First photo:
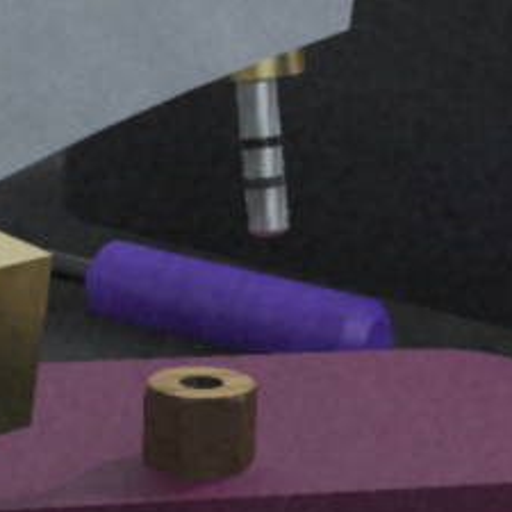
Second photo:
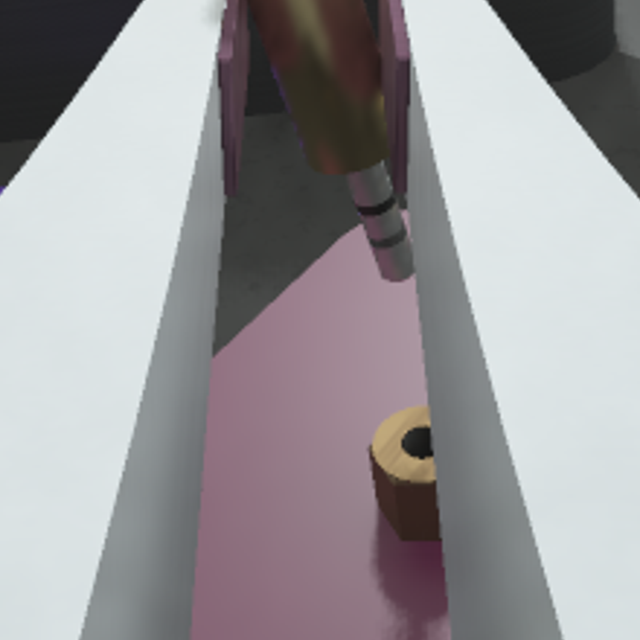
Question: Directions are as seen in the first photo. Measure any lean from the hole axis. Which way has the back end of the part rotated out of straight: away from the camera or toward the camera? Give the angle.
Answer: Away from the camera, 6°

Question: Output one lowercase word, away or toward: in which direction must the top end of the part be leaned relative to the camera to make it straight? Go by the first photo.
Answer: toward

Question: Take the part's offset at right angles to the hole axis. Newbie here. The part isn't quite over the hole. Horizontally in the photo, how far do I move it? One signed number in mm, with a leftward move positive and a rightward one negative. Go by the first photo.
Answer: +5.4 mm

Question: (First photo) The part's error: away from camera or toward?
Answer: Away from the camera.

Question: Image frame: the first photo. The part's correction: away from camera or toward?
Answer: Toward the camera.

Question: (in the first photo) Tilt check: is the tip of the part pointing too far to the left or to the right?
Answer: right

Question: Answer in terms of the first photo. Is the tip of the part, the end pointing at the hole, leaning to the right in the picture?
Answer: Yes
